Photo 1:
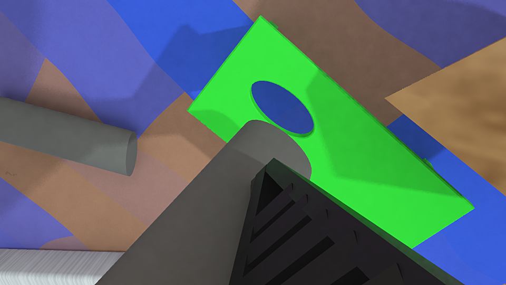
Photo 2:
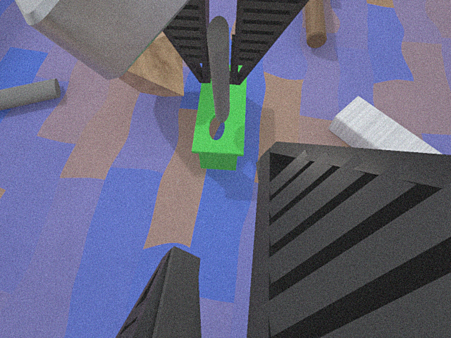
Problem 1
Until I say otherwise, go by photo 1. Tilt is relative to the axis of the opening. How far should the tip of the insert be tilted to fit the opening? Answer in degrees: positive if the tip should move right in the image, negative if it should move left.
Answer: -5°
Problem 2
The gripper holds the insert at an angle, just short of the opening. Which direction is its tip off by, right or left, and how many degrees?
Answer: Right, 5 degrees
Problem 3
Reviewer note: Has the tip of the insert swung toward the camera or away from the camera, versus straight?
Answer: The tip has swung 5° away from the camera.
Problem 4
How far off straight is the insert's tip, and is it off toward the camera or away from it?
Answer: 5°, away from the camera
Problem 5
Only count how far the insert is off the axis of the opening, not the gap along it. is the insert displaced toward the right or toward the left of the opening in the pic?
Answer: toward the right
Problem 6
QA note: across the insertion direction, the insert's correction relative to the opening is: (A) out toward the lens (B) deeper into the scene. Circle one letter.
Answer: A
